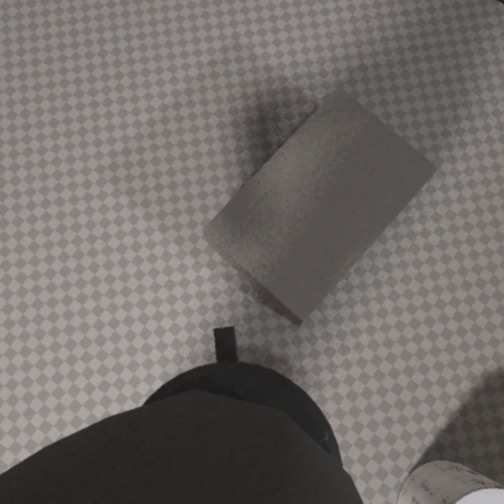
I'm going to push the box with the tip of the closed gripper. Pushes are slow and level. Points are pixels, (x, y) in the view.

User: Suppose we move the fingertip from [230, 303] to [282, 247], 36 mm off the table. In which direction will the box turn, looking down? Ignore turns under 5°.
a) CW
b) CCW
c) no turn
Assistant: c
